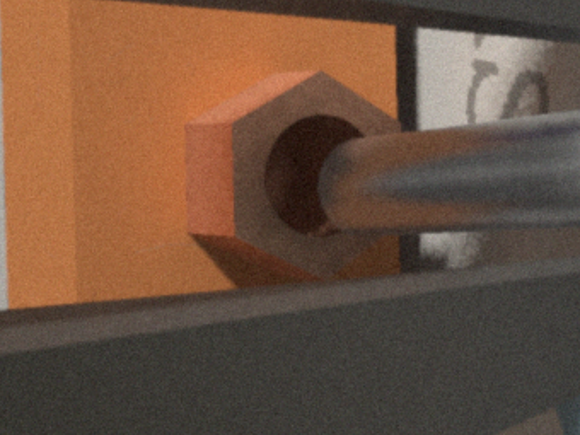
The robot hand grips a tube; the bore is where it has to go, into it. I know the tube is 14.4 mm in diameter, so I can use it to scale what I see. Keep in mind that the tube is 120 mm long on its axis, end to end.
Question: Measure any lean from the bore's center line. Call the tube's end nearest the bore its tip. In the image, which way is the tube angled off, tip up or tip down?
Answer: Tip down
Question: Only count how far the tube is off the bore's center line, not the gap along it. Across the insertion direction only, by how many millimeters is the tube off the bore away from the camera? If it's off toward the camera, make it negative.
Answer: +1 mm
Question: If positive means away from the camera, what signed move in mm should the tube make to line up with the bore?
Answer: -1 mm
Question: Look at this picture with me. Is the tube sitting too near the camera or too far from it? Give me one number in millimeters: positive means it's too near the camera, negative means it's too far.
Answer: -1 mm
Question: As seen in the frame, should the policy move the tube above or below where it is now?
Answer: Above
